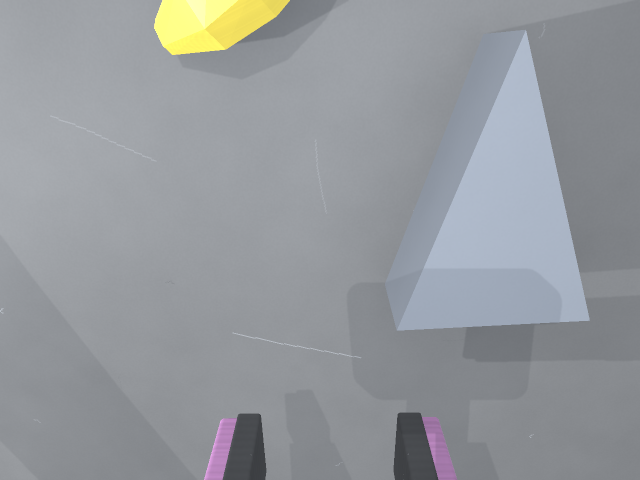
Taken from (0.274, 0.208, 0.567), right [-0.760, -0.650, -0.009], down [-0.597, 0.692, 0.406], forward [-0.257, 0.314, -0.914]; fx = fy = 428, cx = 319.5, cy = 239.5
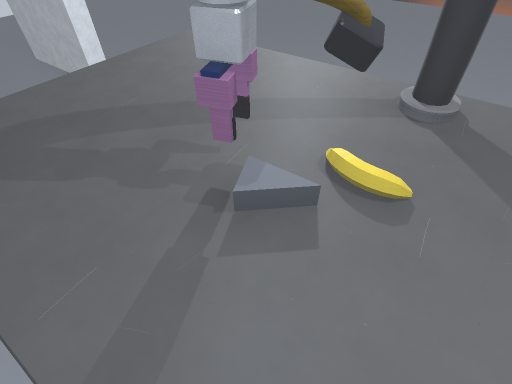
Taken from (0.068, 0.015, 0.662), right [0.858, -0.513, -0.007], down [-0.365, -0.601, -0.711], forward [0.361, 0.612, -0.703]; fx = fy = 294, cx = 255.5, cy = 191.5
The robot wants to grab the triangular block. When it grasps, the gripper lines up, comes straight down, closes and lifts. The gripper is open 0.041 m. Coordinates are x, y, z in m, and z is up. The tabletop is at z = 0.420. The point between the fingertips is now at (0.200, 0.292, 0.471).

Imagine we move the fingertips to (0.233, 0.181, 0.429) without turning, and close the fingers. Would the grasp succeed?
Yes

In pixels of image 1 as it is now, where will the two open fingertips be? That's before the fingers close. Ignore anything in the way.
(417, 74) and (554, 71)

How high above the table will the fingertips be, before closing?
0.009 m
